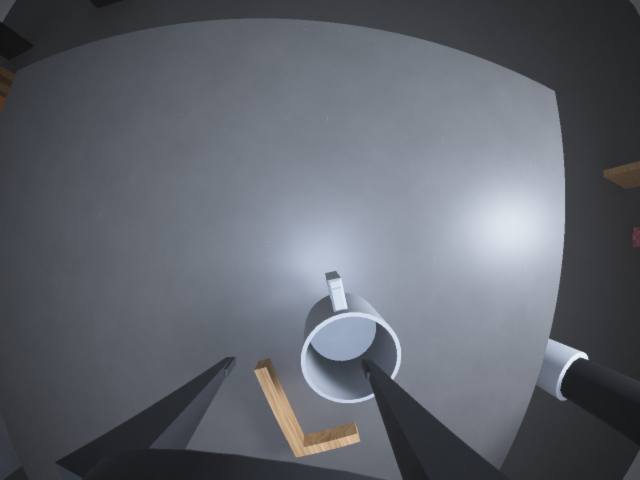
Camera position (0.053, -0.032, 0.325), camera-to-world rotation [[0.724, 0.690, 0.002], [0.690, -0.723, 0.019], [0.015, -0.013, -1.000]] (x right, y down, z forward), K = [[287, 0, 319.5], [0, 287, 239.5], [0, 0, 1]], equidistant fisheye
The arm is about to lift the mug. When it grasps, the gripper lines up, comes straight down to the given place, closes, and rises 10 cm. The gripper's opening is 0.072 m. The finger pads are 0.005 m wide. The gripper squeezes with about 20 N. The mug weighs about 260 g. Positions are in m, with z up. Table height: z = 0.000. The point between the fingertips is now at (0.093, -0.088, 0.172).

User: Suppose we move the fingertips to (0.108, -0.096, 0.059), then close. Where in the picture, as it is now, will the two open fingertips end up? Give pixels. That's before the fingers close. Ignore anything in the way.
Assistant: (273, 330) and (348, 330)

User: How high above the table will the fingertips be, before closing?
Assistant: 0.059 m

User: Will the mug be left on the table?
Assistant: No

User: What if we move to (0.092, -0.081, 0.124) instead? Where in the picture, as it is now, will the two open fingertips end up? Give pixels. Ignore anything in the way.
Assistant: (259, 328) and (358, 328)

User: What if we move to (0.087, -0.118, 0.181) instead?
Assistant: (194, 388) and (317, 397)

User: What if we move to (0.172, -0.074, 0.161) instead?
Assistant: (349, 415) and (450, 403)

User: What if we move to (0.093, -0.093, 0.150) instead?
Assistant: (240, 351) and (351, 354)
